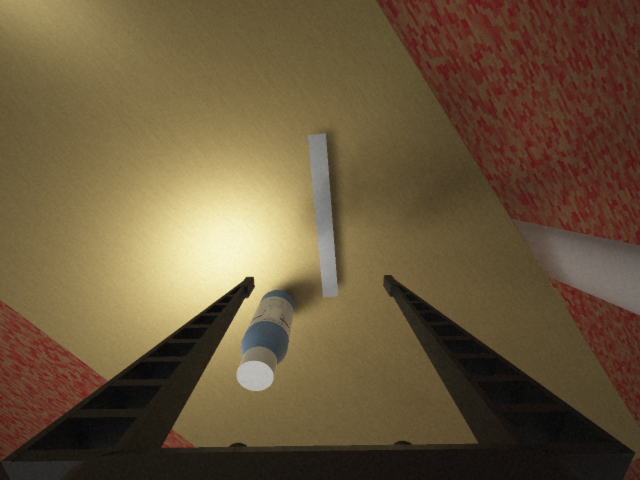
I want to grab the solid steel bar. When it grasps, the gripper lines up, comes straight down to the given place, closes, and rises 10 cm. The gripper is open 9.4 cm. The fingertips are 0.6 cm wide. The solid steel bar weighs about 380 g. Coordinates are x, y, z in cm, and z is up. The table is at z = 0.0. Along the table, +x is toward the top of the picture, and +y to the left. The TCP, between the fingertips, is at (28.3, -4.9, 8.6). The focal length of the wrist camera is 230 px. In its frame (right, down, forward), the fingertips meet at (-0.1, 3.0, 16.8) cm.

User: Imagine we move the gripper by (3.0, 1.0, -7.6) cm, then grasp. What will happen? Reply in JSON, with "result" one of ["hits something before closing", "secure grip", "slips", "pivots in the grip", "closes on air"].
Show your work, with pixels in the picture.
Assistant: Open fingertips: (263, 222) and (355, 221)
Their height above the table: 1.0 cm
Way in: clear.
The fingers overlap it by 0.9 cm from their tips.
Width at the pads: 1.5 cm
Once gripped, the pads press on it head-on.
Weight: about 380 g
Center of mass: (324, 221), 0.1 cm horizontally from the middle of where it's gripped
The pads can hold that.
Answer: {"result": "secure grip"}

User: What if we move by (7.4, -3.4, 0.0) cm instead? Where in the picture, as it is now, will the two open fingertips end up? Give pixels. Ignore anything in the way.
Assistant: (298, 176) and (443, 175)

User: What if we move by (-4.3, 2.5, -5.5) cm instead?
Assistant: (247, 297) and (341, 296)

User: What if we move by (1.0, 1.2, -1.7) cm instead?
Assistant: (244, 260) and (362, 259)

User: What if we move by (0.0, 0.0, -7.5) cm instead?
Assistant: (273, 250) and (363, 250)

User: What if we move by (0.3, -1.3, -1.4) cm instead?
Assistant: (276, 270) and (395, 269)

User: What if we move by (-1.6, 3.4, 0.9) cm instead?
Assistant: (205, 308) and (338, 306)

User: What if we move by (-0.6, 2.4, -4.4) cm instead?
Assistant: (241, 267) and (343, 266)

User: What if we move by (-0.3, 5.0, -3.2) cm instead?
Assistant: (206, 268) and (315, 267)
